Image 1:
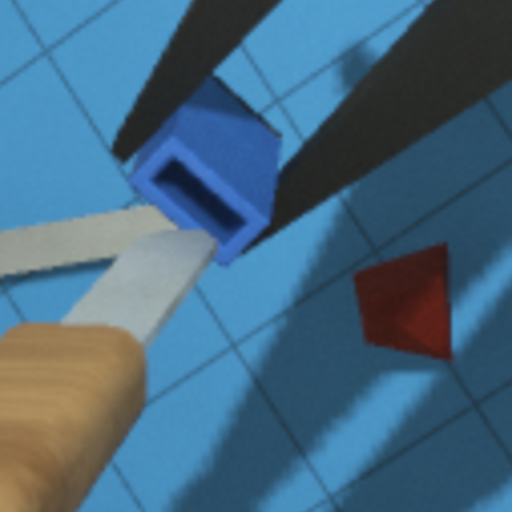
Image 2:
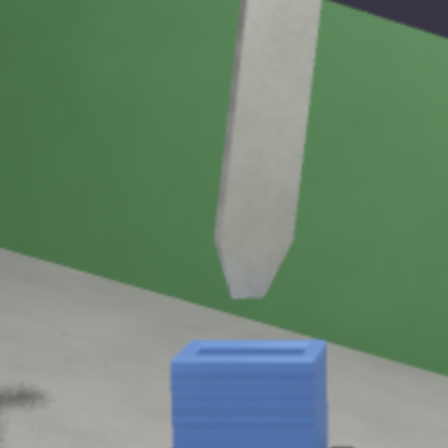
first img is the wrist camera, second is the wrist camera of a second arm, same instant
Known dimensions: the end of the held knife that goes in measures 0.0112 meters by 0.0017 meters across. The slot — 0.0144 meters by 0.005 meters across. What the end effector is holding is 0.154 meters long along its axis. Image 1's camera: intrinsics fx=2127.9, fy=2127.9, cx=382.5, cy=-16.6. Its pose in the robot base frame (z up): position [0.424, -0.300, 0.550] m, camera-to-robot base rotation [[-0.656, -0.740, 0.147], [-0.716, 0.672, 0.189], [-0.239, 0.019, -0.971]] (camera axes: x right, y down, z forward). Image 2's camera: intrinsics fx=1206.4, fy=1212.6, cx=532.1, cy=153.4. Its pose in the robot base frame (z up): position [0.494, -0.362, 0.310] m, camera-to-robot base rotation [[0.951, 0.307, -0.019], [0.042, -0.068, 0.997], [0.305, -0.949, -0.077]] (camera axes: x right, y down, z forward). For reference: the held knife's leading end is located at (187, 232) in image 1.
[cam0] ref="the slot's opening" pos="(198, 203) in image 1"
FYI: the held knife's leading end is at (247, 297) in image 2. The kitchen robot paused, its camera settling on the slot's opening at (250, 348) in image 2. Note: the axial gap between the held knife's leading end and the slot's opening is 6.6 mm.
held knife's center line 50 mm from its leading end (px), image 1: (110, 327)
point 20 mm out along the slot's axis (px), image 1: (186, 250)
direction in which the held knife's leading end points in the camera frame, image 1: [0.09, -0.11, 0.99]
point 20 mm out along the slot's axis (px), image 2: (246, 202)
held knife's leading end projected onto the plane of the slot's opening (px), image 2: (249, 344)
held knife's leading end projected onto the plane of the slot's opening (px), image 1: (191, 217)
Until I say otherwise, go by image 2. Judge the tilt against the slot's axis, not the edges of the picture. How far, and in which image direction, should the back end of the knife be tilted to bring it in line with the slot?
8° to the left
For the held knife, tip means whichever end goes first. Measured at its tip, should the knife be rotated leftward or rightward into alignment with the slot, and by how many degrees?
Rightward, 8°
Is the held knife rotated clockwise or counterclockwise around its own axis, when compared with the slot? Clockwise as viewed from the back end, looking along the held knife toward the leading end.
counterclockwise
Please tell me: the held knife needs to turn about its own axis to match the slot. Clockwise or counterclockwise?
clockwise
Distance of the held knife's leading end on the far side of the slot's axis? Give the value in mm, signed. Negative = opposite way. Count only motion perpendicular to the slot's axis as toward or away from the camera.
2
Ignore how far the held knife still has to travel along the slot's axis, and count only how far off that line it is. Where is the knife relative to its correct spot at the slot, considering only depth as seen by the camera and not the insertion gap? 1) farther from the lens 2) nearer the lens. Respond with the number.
1
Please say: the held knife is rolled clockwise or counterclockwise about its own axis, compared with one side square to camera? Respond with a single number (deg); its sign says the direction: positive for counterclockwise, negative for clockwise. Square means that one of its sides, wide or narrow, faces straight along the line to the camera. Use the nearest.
31
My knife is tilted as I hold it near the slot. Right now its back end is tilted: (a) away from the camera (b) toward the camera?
b
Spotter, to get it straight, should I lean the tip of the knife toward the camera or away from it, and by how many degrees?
Toward the camera, 2°
